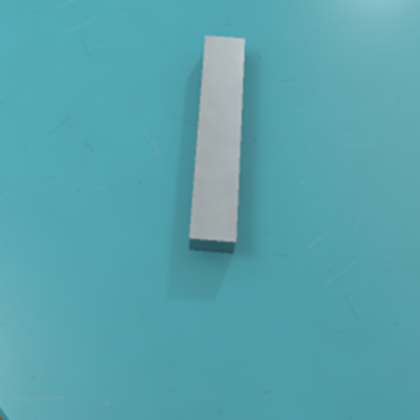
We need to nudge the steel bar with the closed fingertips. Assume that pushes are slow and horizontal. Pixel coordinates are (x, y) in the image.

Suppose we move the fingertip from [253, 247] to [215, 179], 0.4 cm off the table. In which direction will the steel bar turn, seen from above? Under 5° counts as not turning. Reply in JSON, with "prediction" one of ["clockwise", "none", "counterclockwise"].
{"prediction": "clockwise"}
